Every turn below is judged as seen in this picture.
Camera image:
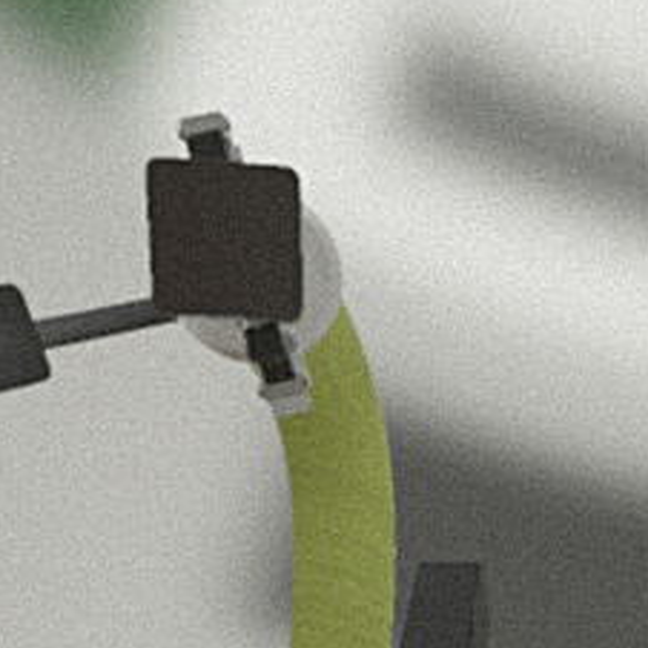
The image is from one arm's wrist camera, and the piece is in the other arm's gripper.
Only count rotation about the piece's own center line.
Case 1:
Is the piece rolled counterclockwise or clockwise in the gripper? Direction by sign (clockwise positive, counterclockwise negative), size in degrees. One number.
15.3
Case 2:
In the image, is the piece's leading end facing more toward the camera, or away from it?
Toward
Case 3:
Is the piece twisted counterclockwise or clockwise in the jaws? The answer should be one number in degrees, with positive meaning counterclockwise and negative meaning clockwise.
-15.3
